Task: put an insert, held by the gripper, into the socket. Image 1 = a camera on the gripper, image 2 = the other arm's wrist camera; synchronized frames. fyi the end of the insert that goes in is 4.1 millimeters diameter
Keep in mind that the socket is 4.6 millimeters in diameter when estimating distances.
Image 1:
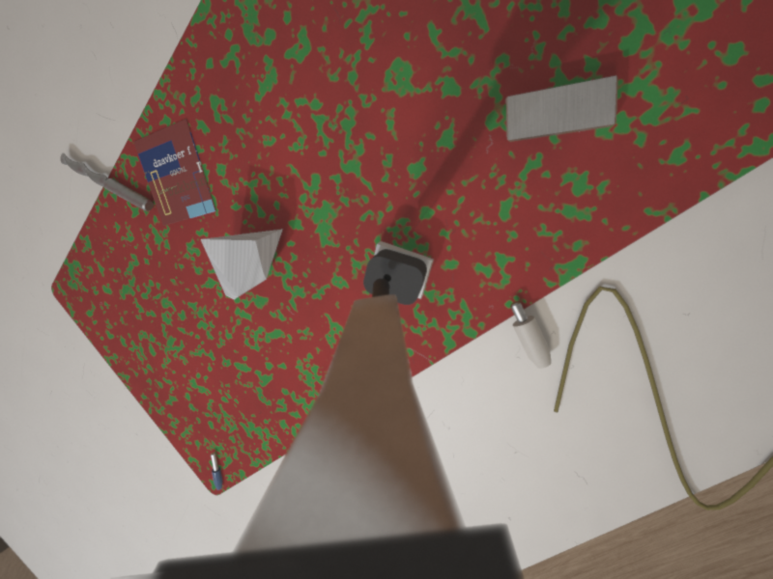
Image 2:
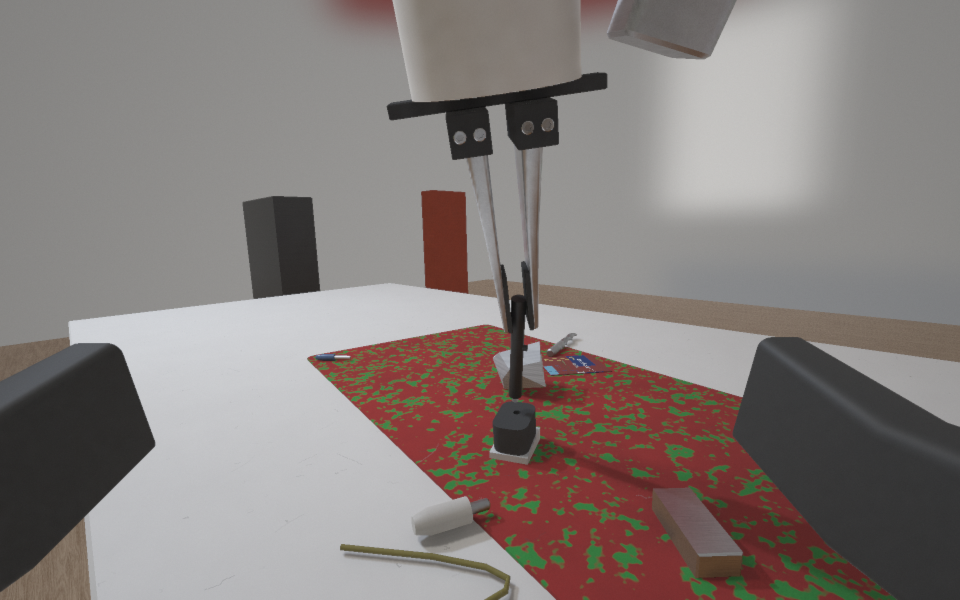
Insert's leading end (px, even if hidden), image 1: (381, 284)
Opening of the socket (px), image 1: (387, 278)
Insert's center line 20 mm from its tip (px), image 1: (380, 294)
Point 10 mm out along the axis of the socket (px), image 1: (382, 284)
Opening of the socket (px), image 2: (516, 412)
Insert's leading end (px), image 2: (515, 400)
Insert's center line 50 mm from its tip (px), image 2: (517, 335)
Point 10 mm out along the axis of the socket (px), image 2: (516, 398)
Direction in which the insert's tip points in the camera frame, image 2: [0.01, 0.86, 0.51]
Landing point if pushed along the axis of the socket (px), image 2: (515, 411)
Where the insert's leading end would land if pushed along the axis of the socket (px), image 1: (384, 279)

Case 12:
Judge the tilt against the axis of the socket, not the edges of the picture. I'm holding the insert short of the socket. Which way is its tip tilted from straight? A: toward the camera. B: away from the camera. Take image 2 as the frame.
B

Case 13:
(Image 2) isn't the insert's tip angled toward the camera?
no

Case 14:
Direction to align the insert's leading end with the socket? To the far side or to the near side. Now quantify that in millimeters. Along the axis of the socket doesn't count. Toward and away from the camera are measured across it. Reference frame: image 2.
Near side, 1.3 mm

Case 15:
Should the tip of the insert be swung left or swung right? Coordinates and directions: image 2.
It should be swung right.

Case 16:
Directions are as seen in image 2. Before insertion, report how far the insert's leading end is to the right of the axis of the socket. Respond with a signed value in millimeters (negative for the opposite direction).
-0.7

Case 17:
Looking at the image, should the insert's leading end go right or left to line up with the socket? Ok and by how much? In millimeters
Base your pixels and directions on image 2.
Right, 0.7 mm

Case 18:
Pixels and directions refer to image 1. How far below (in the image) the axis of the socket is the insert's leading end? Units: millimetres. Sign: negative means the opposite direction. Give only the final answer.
0.8

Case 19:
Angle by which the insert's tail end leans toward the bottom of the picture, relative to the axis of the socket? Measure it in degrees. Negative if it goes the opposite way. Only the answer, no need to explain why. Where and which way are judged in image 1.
-5
